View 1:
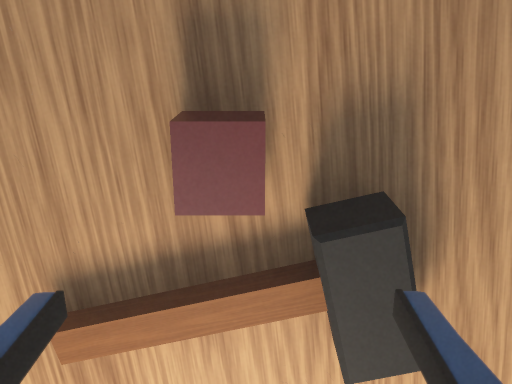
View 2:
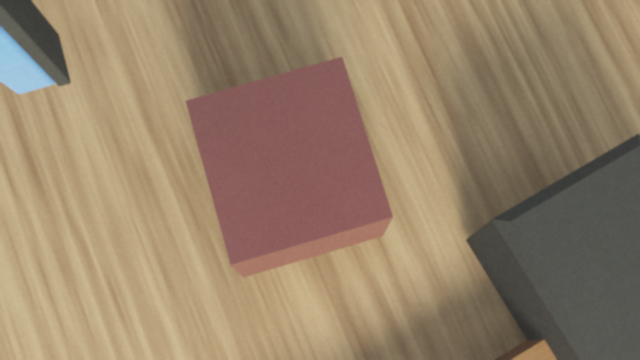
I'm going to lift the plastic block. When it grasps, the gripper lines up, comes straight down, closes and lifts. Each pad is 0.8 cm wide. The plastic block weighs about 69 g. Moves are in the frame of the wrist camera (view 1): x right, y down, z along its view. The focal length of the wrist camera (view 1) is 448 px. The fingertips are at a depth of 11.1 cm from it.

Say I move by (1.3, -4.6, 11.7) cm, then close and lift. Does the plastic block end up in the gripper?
No

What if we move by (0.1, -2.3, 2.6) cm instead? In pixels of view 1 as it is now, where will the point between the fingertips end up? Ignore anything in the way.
(237, 206)

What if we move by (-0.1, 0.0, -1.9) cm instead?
(217, 325)

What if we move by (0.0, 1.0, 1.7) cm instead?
(233, 324)

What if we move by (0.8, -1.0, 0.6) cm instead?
(262, 257)
